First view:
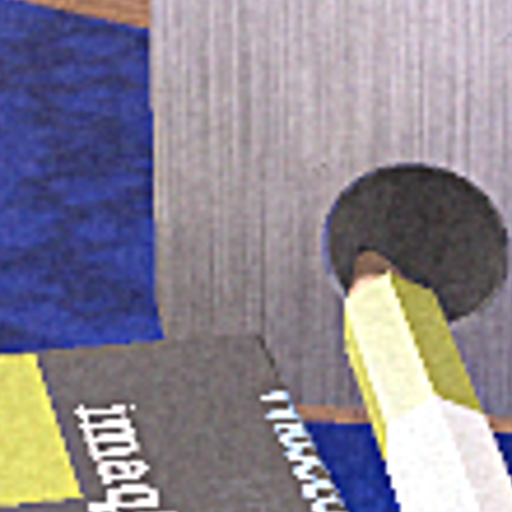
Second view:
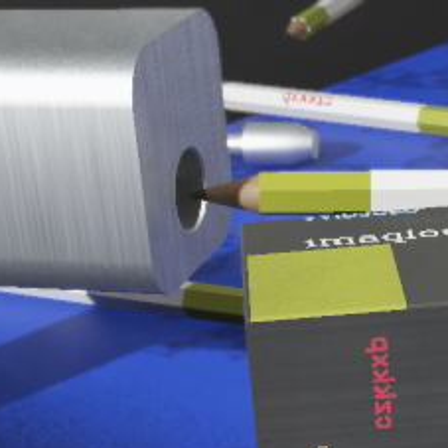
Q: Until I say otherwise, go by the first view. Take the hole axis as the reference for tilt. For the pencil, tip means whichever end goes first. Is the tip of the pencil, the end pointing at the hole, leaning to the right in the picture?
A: No
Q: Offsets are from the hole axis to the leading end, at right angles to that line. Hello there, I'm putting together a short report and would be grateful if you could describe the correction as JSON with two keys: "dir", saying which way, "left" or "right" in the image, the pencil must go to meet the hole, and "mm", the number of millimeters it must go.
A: {"dir": "right", "mm": 4}
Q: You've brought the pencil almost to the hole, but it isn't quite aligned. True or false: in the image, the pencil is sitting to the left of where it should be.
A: True
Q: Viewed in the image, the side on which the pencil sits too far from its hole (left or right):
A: Left
